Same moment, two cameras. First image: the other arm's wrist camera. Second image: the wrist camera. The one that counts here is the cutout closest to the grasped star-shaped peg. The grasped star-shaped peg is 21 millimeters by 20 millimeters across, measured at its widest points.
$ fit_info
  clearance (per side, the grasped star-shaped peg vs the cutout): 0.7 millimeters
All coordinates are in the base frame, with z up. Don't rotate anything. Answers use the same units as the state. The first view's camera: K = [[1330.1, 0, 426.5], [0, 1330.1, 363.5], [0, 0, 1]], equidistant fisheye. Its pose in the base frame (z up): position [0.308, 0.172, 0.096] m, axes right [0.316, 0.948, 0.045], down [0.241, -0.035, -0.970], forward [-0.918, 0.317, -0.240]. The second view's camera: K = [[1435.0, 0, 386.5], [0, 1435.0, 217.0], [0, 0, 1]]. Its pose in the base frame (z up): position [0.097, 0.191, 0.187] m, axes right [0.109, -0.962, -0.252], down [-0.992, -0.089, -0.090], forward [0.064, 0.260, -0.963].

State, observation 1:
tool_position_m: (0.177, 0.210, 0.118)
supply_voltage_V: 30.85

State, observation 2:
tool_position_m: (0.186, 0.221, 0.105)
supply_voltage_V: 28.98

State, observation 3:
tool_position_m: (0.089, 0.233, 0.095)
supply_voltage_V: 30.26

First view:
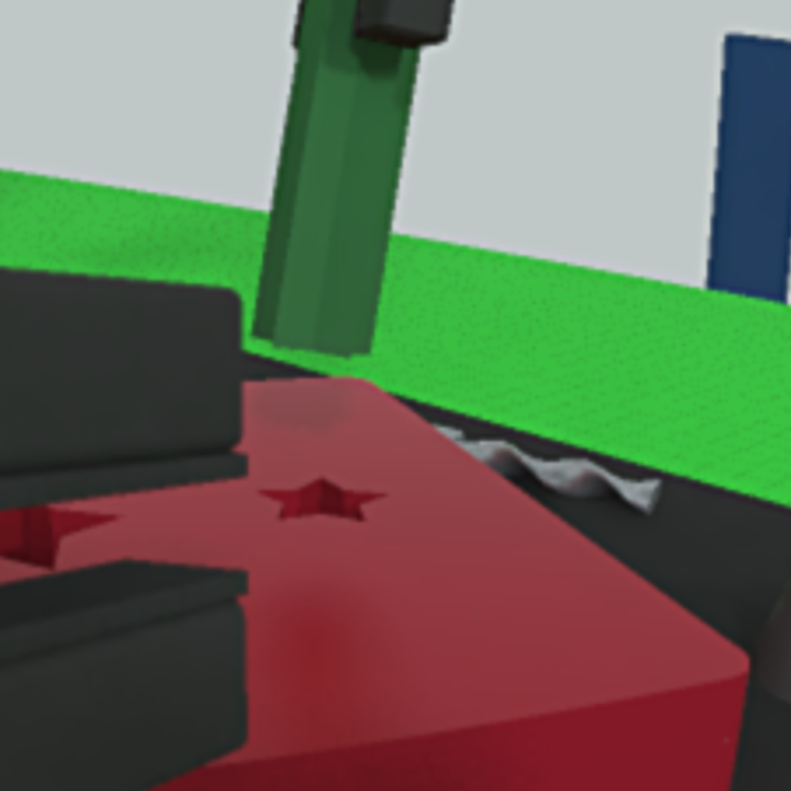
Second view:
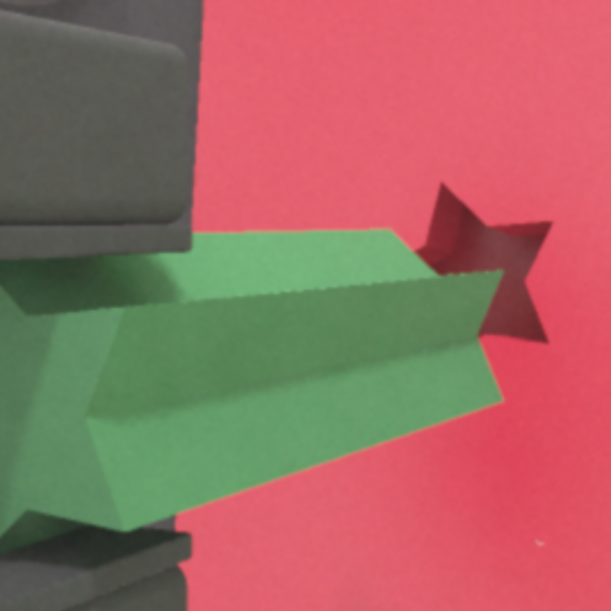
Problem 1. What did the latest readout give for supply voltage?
30.26 V

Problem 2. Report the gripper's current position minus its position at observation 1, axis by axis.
(-0.088, 0.023, -0.023)

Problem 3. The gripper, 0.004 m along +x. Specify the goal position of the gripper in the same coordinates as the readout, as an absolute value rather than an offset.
(0.093, 0.233, 0.095)
